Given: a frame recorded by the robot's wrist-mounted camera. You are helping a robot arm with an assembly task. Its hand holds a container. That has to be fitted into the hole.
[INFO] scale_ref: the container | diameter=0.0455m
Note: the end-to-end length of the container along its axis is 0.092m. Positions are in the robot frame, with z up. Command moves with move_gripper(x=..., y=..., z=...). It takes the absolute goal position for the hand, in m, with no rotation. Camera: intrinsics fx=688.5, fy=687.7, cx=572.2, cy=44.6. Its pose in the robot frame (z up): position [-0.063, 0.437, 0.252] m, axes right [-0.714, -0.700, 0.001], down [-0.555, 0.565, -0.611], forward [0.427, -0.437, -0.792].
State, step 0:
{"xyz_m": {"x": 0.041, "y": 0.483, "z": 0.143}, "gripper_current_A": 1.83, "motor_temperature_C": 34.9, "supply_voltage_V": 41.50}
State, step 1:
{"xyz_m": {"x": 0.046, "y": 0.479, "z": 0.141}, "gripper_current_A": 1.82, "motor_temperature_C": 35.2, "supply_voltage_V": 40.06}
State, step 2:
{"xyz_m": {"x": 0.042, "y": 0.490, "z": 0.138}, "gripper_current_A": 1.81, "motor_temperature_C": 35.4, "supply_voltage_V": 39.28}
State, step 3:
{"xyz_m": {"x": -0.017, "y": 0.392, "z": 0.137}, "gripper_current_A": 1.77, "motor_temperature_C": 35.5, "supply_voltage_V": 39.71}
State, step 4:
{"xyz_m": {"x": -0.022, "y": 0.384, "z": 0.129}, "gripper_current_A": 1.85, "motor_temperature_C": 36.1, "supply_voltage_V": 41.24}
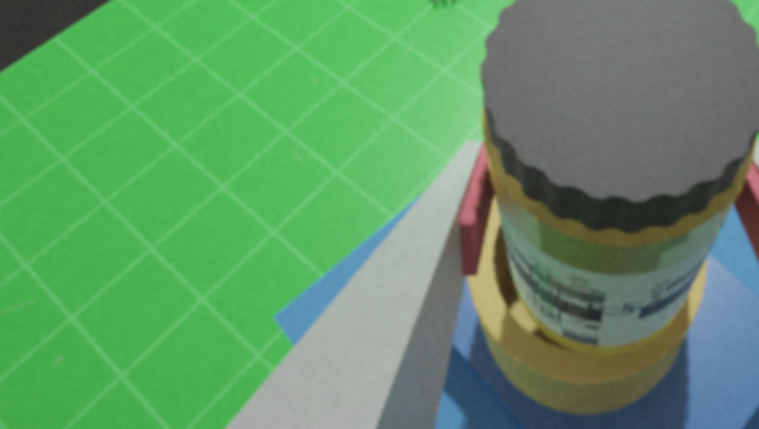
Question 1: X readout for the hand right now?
-0.022 m

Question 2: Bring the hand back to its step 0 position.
move_gripper(x=0.041, y=0.483, z=0.143)

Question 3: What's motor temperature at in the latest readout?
36.1 C

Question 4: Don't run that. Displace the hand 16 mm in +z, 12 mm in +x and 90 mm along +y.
move_gripper(x=-0.010, y=0.474, z=0.145)

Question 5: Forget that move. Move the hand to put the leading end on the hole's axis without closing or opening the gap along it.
move_gripper(x=-0.017, y=0.384, z=0.129)
